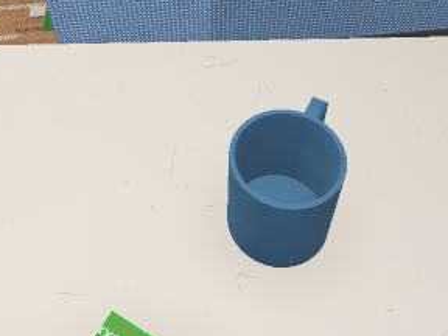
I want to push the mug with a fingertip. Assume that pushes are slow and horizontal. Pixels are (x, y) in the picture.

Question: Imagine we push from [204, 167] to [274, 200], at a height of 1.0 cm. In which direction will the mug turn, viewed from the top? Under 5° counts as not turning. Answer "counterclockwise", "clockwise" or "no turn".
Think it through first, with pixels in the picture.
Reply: In the picture, it goes mostly right.
The center of mass is at [284, 186]. Projected to the push's height, it's at [281, 204].
The push's line passes through the center of mass.
Pushing right, through the center of mass, slides it with almost no turn.
Answer: no turn
